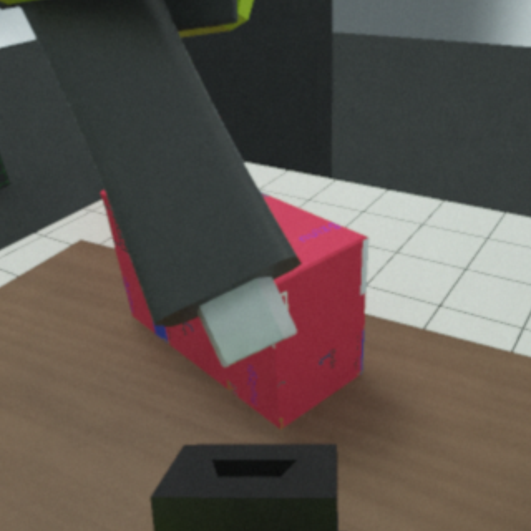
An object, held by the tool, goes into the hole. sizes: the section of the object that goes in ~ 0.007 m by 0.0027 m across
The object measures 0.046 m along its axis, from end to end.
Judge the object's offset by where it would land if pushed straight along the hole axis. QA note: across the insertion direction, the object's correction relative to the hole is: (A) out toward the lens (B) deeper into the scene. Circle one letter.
B

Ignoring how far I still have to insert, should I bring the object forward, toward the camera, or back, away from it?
I should bring it back.

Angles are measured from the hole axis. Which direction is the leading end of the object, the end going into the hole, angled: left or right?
right

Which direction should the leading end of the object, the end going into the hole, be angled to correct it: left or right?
left

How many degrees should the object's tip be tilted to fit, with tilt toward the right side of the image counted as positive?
-22°

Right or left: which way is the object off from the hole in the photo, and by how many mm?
Right, 1 mm

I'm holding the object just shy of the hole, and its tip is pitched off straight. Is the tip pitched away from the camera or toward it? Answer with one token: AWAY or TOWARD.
TOWARD

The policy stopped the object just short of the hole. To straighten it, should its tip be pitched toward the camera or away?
Its tip should be pitched away from the camera.
